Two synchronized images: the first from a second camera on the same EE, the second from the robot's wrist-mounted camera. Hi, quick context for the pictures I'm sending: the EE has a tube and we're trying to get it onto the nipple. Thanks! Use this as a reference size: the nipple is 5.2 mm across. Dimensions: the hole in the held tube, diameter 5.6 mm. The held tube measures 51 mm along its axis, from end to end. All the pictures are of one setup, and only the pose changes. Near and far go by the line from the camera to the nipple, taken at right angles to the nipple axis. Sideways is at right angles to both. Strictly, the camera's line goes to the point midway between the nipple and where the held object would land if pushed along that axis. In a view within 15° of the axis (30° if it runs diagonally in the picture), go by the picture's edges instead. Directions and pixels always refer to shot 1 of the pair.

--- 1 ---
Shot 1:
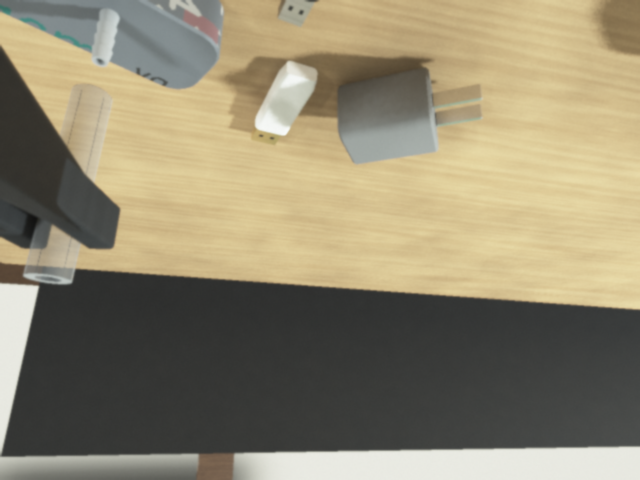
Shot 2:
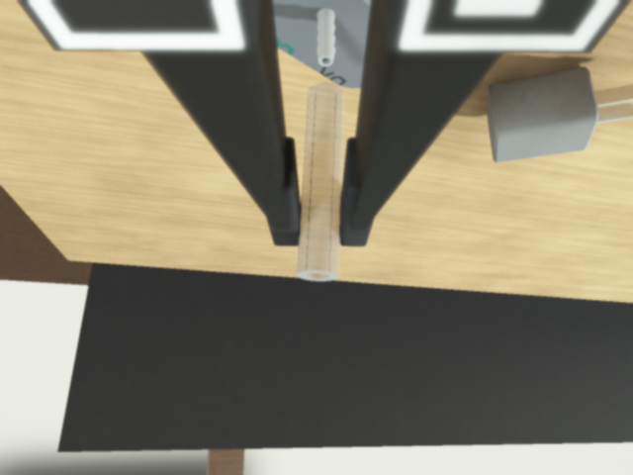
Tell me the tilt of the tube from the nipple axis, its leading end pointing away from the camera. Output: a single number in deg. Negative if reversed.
-2
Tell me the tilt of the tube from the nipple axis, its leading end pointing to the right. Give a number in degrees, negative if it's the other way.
1
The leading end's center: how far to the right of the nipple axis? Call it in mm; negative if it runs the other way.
0.0
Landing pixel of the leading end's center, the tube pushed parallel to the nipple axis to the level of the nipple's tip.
[99, 61]

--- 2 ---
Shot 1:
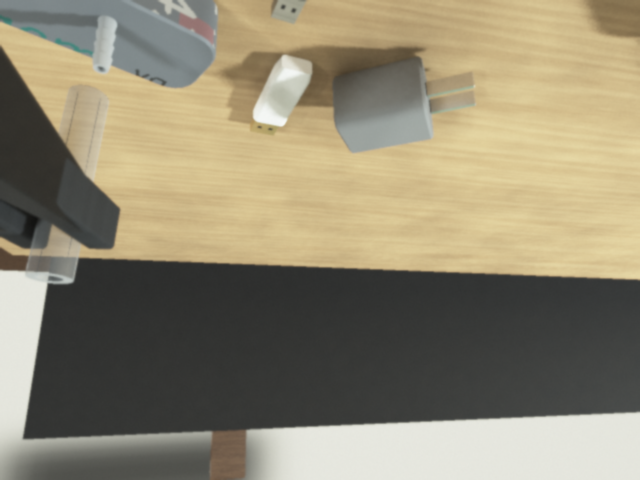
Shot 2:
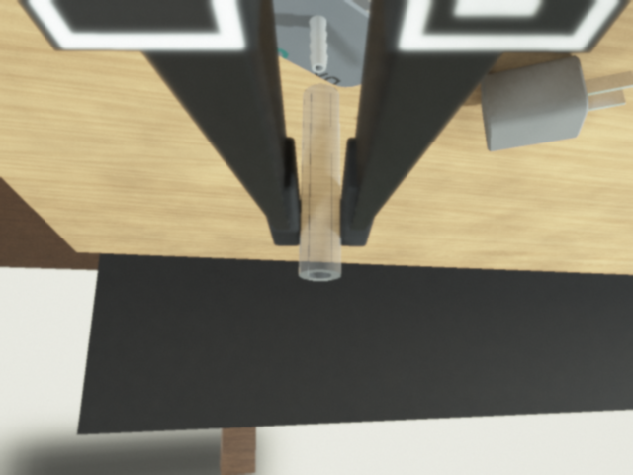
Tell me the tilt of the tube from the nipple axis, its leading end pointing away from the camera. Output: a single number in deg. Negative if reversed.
2
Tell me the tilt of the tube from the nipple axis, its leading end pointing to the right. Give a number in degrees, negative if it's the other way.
3
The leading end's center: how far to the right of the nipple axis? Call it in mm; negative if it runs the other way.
-1.8
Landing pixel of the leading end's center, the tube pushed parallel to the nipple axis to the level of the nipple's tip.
[94, 59]
